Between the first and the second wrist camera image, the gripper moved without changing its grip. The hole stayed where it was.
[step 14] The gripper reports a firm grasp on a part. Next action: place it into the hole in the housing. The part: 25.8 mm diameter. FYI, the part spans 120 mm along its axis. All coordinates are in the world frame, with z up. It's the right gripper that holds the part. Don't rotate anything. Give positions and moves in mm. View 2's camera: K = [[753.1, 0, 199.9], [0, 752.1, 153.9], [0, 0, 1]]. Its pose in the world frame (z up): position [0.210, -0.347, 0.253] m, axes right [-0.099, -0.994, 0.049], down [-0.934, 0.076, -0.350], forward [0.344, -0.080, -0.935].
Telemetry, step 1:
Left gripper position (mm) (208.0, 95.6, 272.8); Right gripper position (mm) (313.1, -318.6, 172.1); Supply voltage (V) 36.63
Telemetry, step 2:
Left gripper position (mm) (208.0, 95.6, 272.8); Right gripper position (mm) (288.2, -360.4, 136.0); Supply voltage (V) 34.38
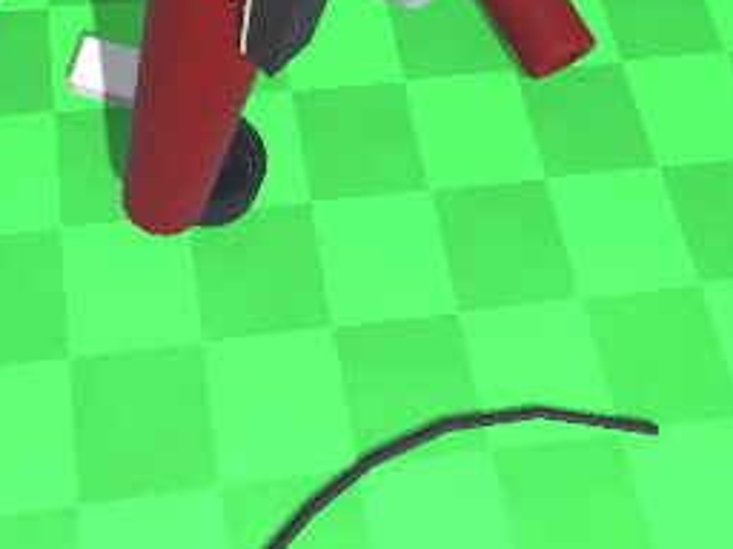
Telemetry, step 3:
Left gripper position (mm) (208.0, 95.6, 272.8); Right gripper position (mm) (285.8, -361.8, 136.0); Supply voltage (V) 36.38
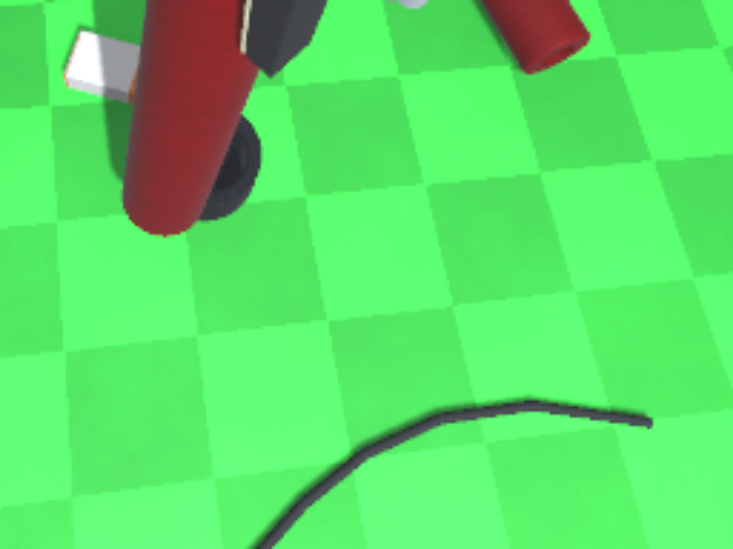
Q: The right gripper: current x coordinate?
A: 285.8
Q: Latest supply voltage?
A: 36.38 V
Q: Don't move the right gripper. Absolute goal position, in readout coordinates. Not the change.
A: (285.8, -361.8, 136.0)
